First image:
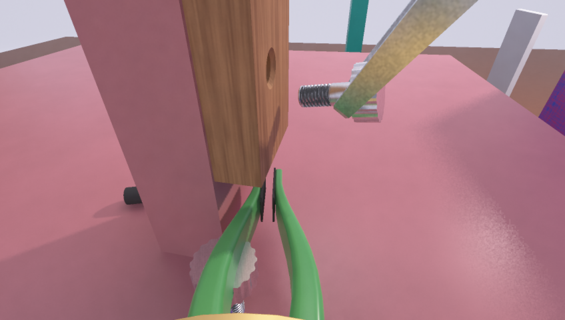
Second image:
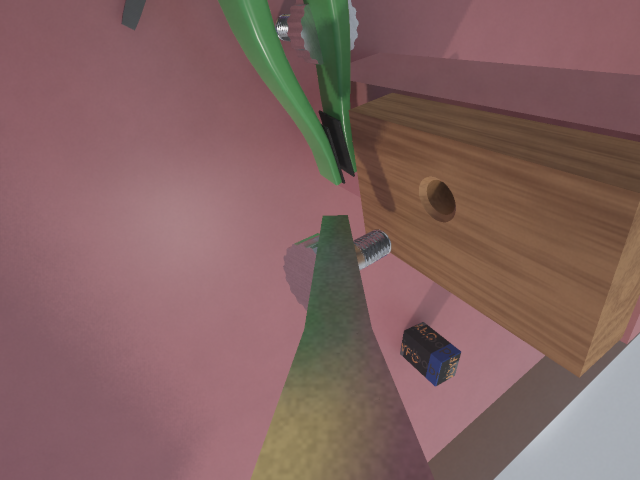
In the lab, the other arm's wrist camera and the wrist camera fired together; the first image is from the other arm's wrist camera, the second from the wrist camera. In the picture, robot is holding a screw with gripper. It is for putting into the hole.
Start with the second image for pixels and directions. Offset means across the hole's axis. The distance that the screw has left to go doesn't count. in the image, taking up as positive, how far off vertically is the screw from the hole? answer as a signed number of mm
-4 mm
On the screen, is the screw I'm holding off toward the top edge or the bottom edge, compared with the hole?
bottom
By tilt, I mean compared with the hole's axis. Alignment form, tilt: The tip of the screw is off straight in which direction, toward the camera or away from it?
The tip is off straight by 17° away from the camera.
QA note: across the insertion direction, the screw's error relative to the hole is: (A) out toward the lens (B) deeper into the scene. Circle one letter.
B
